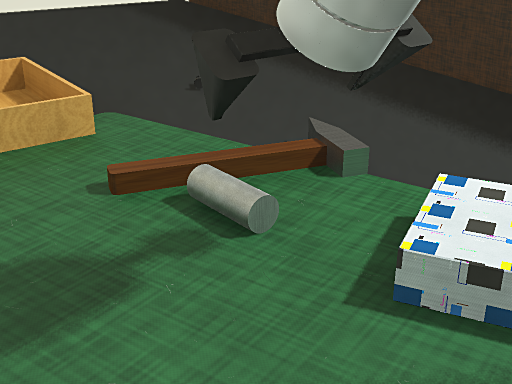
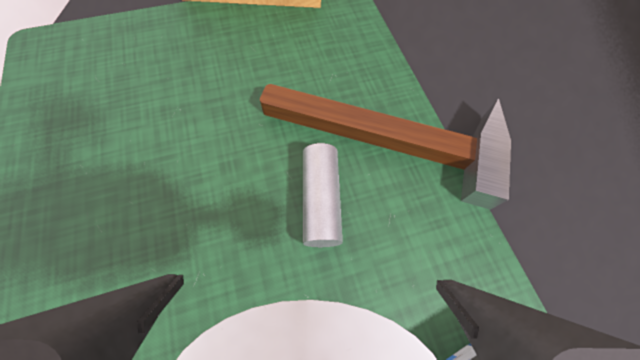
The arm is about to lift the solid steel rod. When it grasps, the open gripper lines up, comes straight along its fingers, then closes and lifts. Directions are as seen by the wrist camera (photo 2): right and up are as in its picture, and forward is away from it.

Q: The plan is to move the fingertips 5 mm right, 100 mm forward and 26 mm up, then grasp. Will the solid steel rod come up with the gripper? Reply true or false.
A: false

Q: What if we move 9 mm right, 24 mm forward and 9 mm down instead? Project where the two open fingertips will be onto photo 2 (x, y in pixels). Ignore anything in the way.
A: (225, 279) and (434, 283)

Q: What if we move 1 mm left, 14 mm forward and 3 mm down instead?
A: (195, 274) and (420, 279)

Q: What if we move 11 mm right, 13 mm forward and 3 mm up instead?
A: (222, 262) and (449, 267)

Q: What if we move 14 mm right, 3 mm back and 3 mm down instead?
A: (214, 289) and (471, 293)

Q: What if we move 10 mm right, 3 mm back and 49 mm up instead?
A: (205, 160) and (463, 167)

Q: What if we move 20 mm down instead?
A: (184, 328) and (435, 332)
